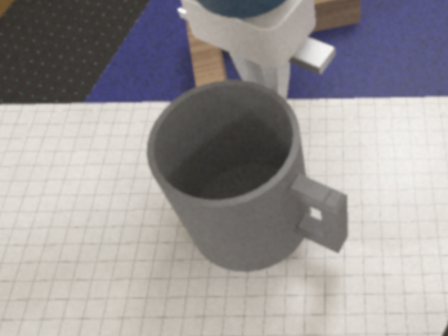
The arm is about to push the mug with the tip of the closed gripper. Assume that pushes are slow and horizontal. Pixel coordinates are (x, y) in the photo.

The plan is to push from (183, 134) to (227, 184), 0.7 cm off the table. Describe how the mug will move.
It slides along with almost no turn.
